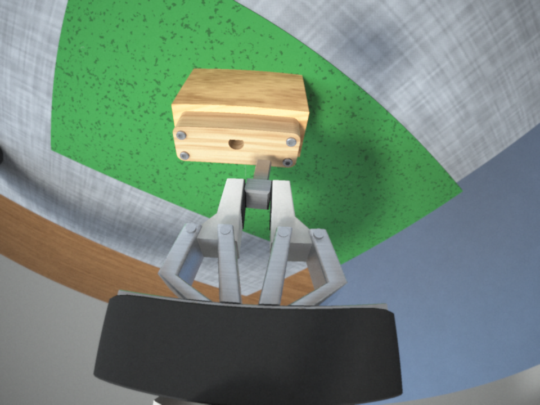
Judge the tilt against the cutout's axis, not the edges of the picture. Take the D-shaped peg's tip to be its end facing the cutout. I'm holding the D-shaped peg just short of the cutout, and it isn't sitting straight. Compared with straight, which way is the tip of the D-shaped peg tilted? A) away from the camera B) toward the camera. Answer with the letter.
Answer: A
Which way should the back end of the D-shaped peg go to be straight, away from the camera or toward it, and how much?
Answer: Away from the camera, 7 degrees.
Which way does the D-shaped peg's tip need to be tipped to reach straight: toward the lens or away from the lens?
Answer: Toward the lens, by 7°.
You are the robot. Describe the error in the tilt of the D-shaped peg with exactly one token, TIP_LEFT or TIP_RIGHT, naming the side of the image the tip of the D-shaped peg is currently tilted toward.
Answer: TIP_RIGHT
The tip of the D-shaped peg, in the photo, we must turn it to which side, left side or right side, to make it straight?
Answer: left
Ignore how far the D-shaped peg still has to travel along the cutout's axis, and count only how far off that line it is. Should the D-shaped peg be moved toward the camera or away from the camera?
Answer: toward the camera
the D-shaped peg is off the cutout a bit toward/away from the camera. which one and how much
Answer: away, 5.8 mm
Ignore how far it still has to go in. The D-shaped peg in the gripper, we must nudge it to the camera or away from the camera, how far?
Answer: To the camera, 5.8 mm.
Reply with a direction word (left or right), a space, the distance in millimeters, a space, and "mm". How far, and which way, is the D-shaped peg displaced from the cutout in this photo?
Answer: right 17.8 mm
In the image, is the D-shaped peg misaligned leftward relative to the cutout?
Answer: No
